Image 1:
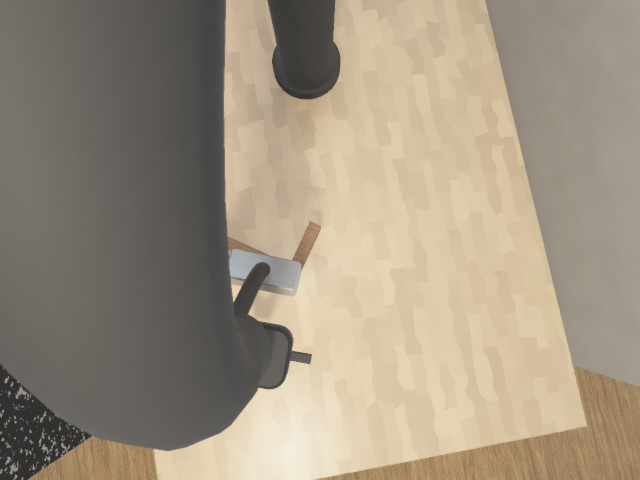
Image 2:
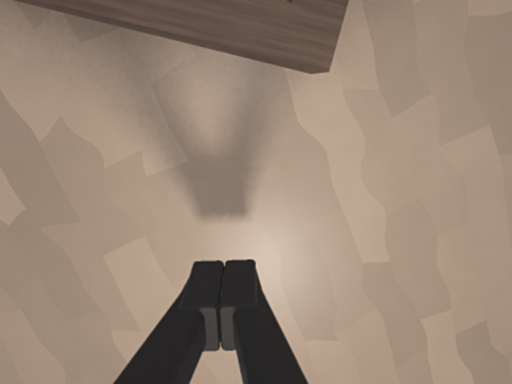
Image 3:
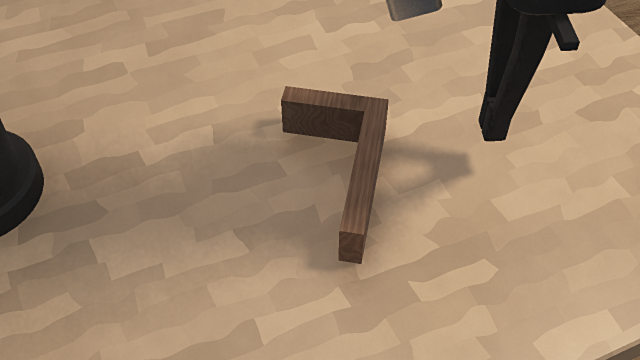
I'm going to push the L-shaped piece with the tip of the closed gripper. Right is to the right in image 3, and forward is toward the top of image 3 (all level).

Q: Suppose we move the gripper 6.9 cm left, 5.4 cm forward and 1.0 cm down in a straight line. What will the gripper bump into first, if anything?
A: Nothing
